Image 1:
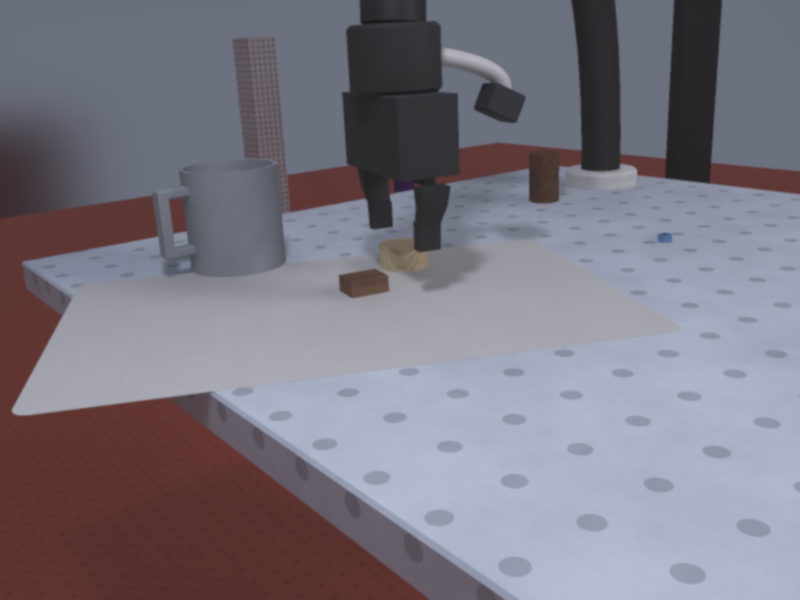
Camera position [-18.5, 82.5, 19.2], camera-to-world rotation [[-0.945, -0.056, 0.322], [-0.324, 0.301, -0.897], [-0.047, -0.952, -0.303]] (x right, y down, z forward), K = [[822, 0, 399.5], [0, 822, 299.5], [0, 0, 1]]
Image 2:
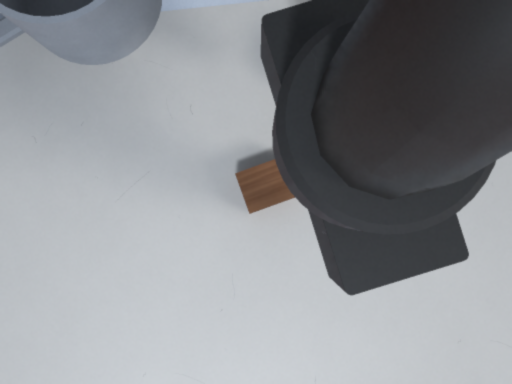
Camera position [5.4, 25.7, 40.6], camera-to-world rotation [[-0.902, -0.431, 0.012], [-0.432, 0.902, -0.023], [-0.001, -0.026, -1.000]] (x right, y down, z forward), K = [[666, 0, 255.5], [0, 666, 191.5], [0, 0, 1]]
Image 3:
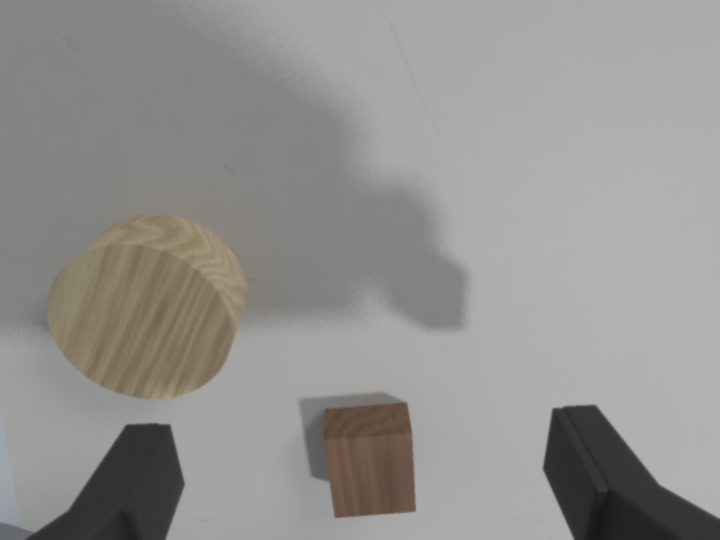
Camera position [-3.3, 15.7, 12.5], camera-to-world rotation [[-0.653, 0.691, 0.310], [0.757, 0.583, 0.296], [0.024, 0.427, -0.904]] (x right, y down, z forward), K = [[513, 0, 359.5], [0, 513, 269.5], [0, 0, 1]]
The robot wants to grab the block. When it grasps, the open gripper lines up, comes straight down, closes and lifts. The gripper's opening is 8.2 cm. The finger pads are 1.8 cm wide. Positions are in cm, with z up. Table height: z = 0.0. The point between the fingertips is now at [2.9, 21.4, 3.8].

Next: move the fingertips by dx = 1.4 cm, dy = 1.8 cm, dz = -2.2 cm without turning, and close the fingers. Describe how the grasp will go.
The fingers miss it, and close on air.

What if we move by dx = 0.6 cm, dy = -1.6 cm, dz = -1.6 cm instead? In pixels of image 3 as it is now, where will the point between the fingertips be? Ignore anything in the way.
[295, 379]
